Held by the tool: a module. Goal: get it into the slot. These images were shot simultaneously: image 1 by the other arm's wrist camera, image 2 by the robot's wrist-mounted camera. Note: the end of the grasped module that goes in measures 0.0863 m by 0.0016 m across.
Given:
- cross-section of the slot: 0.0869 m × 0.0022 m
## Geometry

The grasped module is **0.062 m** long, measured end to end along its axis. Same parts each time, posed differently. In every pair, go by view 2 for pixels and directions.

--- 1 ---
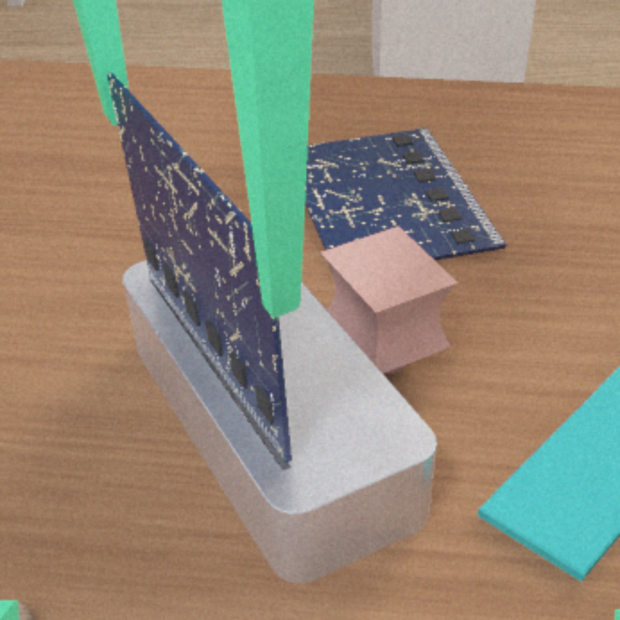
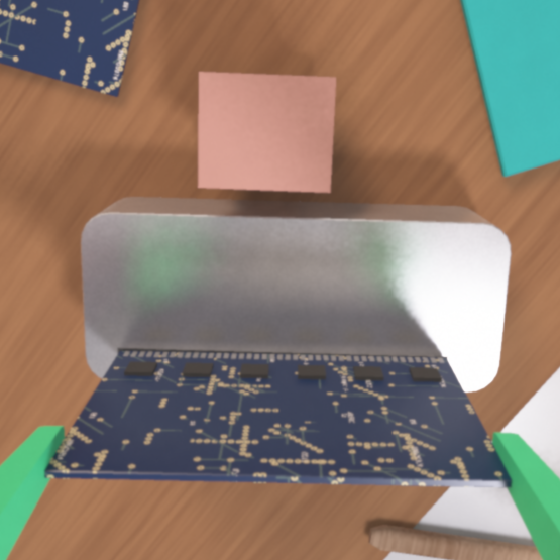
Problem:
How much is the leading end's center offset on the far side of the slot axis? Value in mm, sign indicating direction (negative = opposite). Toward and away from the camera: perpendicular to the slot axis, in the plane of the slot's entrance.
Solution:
-0.3

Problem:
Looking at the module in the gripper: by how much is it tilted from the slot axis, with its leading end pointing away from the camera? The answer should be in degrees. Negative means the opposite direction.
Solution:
-1

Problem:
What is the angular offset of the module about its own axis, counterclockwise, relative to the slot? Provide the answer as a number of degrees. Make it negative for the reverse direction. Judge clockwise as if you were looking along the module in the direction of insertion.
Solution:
1

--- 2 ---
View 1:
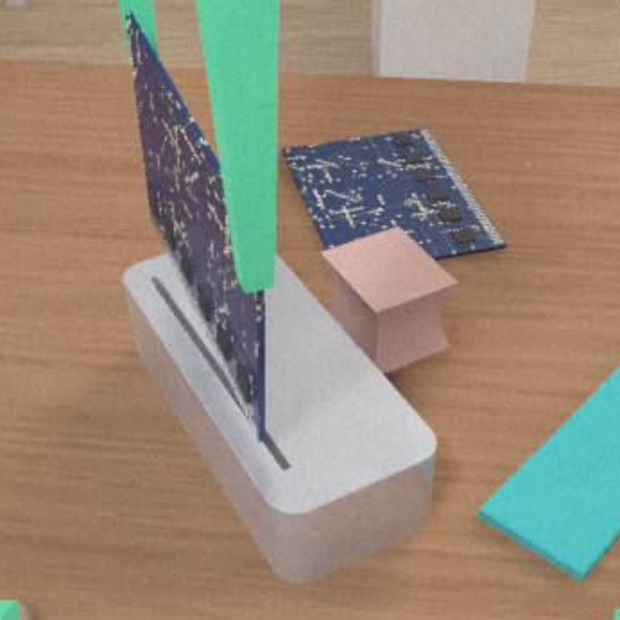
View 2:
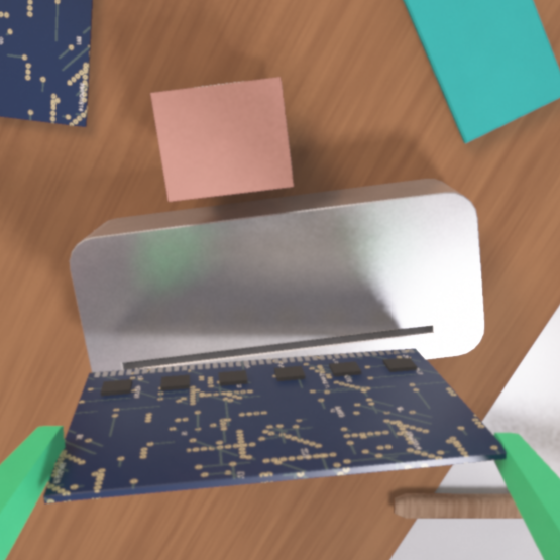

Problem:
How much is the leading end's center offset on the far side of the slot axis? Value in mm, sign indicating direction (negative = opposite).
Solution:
0.5

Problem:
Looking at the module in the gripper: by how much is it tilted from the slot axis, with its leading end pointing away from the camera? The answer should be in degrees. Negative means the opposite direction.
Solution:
2

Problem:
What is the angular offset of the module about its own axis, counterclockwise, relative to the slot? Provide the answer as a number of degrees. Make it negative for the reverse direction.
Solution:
-5

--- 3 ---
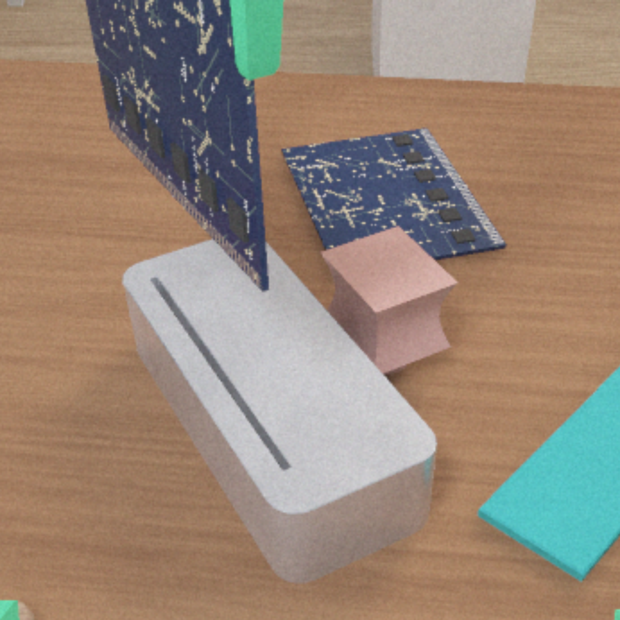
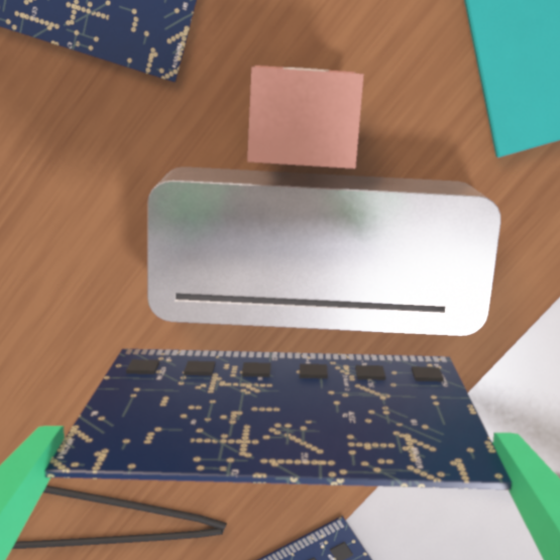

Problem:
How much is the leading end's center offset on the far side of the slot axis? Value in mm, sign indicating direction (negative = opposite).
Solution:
-1.4

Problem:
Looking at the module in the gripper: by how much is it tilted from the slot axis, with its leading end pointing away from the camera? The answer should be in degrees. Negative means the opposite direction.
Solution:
1

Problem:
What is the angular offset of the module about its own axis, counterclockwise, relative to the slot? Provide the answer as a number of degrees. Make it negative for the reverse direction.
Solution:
2
